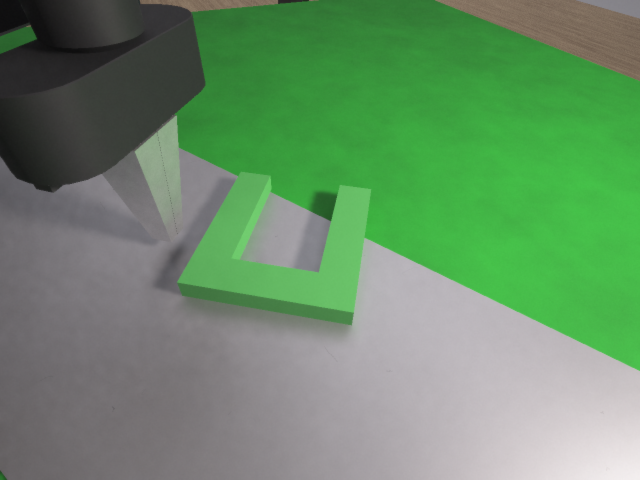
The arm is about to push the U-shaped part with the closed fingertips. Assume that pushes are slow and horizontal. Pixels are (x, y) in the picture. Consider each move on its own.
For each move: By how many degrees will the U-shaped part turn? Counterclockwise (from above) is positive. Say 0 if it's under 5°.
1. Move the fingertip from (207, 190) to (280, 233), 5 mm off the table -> -8
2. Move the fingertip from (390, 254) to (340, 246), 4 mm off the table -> 0
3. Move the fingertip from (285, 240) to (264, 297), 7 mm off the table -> 0
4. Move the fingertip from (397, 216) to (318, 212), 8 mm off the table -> 16
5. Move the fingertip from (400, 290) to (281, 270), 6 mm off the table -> -16
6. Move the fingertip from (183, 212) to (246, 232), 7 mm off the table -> 0
